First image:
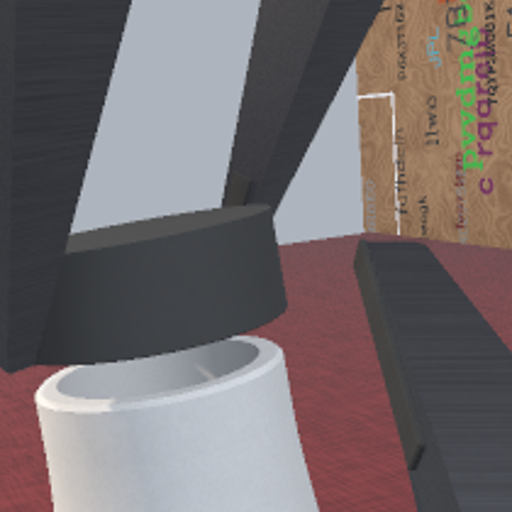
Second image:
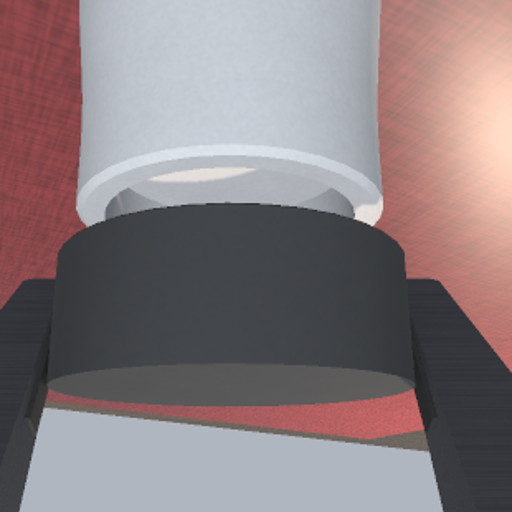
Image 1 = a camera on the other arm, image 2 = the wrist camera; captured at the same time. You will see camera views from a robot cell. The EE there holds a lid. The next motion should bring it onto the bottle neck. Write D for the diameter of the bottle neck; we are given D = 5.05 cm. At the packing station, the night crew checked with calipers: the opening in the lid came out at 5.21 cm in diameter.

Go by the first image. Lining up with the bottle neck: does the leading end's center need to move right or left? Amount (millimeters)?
Left, 0.1 mm

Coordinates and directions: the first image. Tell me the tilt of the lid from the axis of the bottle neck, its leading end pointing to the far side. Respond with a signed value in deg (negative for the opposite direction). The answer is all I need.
0

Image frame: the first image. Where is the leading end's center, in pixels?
(150, 327)

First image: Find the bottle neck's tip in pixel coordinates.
(157, 366)

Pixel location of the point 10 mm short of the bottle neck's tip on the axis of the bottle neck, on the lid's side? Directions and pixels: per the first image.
(148, 318)

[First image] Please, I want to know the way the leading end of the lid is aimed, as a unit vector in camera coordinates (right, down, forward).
[0.18, 0.98, 0.08]

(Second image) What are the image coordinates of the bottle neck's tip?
(229, 224)

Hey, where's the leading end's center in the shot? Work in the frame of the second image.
(231, 269)

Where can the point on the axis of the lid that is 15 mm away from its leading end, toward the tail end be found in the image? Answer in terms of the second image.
(231, 361)

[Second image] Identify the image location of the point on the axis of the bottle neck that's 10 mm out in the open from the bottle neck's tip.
(229, 281)

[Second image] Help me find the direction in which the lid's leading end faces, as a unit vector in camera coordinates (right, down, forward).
[0.00, -0.96, 0.28]

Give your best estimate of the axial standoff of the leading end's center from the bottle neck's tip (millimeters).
8.2 mm

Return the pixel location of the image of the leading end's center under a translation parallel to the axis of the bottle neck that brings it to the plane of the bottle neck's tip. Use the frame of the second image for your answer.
(231, 223)

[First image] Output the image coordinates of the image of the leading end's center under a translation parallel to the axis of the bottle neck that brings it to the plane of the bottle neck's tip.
(157, 366)
